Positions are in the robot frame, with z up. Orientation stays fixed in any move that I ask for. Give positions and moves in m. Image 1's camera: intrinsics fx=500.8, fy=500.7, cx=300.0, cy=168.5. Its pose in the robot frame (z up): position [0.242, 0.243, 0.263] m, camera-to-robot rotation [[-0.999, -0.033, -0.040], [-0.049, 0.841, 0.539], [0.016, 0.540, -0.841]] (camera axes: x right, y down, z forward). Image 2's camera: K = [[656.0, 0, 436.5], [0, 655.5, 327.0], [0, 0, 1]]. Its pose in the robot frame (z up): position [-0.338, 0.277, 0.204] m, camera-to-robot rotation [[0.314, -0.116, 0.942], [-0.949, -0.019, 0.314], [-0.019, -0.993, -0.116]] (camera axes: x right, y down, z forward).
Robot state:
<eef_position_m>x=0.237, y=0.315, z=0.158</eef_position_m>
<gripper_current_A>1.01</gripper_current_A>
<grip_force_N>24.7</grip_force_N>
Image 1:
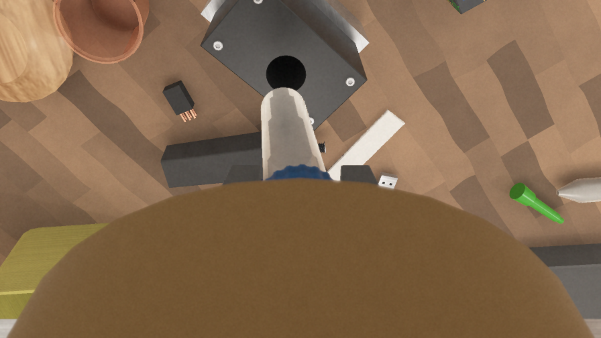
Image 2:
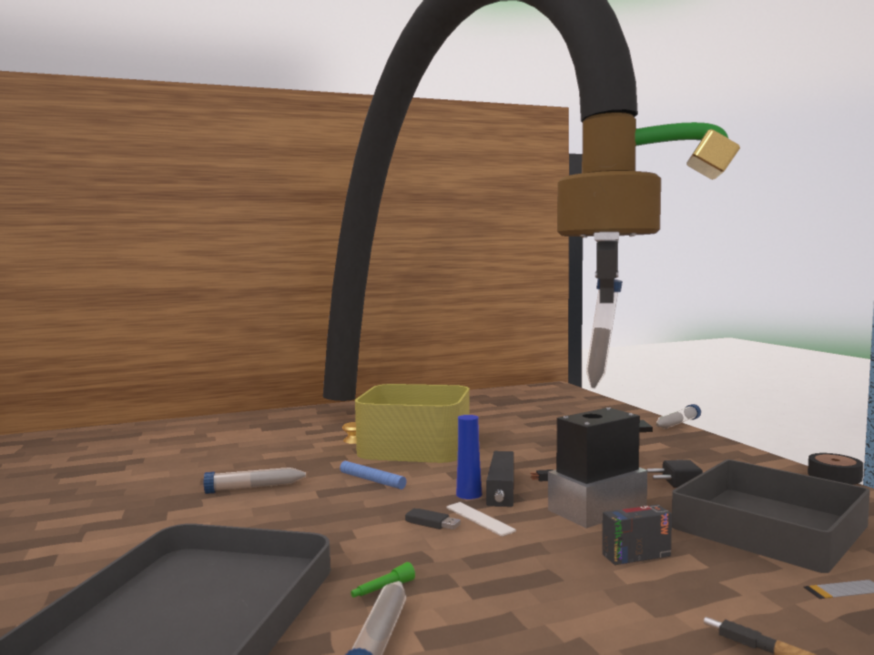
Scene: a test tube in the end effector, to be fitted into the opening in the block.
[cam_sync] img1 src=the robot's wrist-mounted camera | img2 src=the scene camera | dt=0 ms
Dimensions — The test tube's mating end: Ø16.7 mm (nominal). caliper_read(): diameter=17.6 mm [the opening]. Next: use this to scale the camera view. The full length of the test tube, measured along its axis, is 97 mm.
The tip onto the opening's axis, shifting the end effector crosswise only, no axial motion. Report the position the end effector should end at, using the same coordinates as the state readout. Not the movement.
x=0.235, y=0.315, z=0.158
